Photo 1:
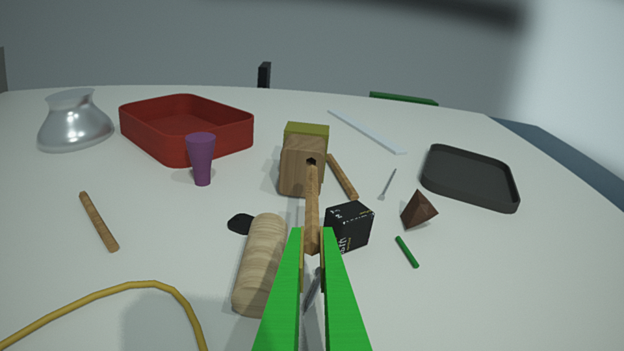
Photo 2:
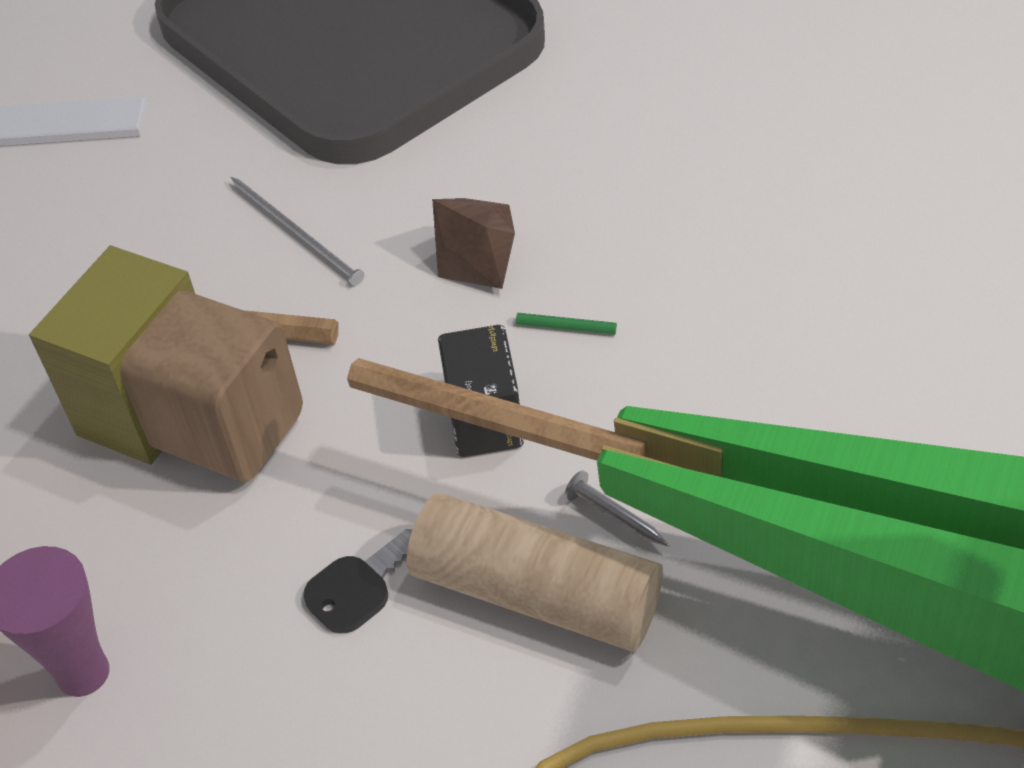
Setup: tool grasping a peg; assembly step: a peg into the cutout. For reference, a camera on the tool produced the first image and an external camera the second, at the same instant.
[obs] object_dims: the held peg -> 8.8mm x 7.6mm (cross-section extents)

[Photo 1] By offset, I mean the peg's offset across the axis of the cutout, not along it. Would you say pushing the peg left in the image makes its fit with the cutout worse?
No
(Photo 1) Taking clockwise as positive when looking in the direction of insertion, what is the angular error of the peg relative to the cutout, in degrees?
-6°
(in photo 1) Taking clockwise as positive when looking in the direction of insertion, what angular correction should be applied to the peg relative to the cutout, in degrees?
6°
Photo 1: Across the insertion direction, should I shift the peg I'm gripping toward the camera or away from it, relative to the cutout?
I should shift it away from the camera.
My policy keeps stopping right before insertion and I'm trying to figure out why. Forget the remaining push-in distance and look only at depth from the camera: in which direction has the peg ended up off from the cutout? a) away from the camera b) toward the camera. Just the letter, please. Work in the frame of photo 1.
b
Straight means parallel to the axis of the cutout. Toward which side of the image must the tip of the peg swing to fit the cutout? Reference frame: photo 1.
Right
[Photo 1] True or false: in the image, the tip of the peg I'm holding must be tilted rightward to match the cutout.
True
